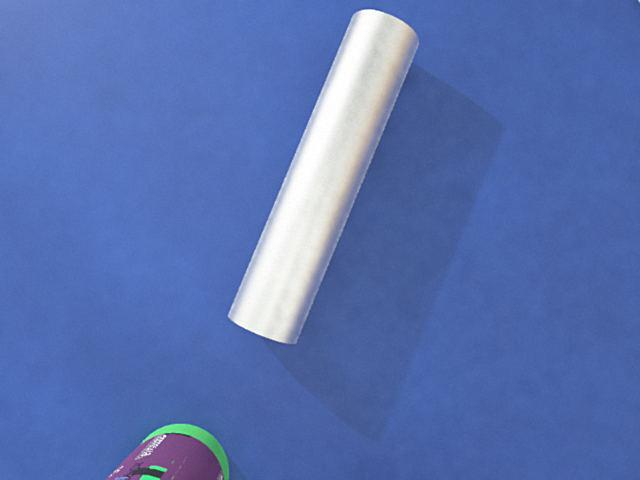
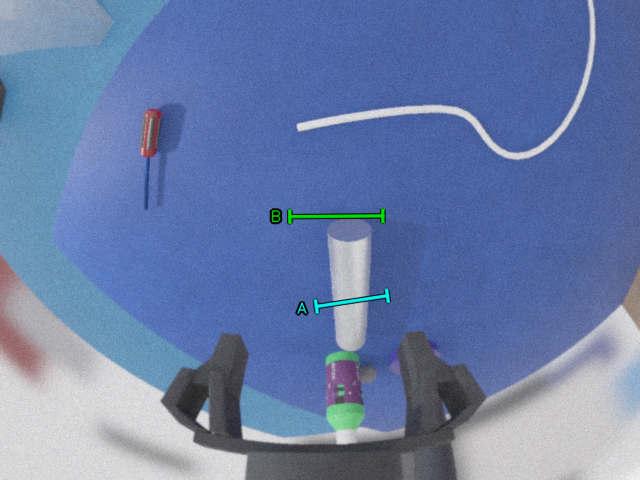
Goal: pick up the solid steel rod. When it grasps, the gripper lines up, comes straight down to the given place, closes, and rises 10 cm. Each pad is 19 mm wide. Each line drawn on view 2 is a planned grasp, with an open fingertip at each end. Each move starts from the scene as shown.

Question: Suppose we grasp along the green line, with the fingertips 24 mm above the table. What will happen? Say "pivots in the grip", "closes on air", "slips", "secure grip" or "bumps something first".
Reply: closes on air

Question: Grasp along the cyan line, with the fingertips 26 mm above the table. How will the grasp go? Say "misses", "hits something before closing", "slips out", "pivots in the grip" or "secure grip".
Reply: slips out

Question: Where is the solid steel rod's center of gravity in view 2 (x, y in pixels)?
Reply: [350, 296]
